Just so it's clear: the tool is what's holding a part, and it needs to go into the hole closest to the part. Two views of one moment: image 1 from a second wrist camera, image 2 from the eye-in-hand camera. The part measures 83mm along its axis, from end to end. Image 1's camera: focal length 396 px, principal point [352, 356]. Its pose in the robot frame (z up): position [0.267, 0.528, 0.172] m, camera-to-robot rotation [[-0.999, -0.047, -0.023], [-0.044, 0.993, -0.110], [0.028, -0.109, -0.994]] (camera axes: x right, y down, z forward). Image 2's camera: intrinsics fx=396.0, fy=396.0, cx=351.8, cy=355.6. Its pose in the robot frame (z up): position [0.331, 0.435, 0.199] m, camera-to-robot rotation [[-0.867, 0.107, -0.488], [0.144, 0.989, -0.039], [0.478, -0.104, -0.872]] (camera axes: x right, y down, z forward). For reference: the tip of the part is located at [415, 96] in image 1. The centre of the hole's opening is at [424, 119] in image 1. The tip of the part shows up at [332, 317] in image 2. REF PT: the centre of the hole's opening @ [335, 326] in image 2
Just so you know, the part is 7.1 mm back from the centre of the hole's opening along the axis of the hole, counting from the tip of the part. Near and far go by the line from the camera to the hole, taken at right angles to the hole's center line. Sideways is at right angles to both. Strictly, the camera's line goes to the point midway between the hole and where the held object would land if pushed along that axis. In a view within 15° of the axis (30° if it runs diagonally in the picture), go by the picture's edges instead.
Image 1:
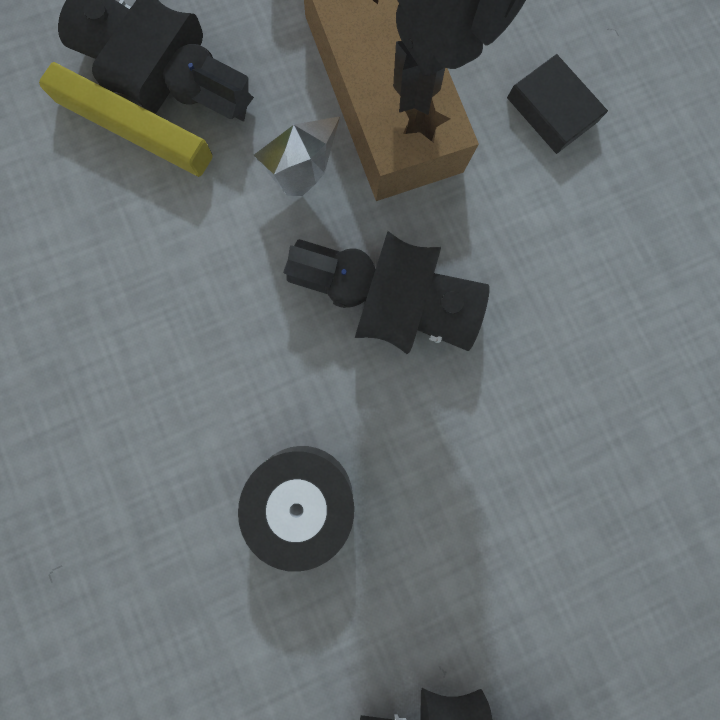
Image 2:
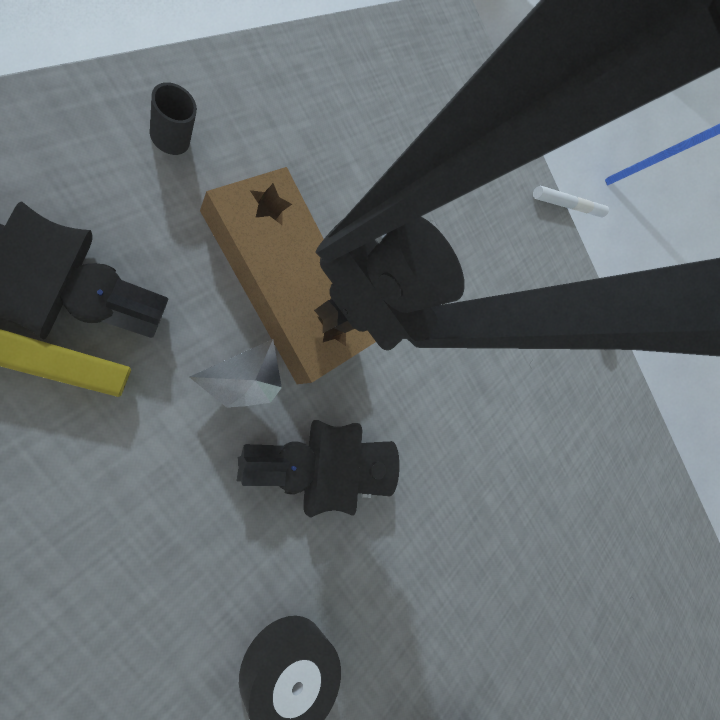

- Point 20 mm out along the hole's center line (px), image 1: [435, 80]
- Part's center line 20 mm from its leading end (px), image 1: [422, 51]
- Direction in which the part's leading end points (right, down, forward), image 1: [0.05, 0.14, 0.99]
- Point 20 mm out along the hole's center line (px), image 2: [354, 319]
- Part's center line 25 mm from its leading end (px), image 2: [353, 304]
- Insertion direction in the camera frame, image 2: [-0.48, 0.10, 0.87]
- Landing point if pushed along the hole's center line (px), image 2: [326, 319]
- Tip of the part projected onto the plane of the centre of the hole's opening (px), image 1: [412, 109]

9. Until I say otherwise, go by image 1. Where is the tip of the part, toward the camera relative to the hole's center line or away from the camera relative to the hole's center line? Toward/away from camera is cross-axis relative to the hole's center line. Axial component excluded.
Away

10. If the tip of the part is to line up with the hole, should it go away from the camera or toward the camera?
Toward

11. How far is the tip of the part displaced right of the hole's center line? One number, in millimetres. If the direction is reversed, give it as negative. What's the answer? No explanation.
-5.6

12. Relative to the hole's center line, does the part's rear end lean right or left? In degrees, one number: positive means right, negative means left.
-5

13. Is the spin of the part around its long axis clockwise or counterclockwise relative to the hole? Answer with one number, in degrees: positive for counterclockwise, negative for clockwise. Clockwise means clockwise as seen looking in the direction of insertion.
9

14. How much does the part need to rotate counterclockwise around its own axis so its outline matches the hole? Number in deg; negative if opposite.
-9
